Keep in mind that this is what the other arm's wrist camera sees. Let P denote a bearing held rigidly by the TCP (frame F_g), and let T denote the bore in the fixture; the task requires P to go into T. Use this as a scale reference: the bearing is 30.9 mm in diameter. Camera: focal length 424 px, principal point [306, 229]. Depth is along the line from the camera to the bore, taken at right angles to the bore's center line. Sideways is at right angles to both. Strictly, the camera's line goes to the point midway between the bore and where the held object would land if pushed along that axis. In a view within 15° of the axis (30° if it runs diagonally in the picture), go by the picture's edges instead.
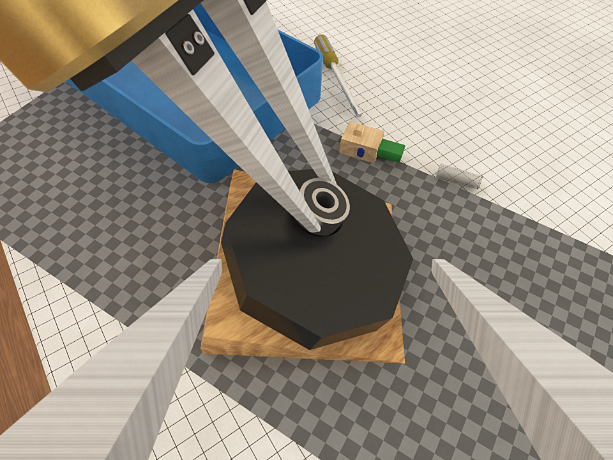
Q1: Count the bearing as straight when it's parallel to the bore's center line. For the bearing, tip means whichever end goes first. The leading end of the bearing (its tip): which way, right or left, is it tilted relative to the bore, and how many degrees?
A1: Left, 5°
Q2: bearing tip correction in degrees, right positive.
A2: 5
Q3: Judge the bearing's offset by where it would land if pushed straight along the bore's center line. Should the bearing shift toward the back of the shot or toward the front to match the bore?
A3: Toward the back
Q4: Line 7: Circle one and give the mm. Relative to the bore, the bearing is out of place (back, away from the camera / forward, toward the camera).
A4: Forward, toward the camera, 2.3 mm
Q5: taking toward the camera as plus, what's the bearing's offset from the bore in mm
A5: +2.3 mm
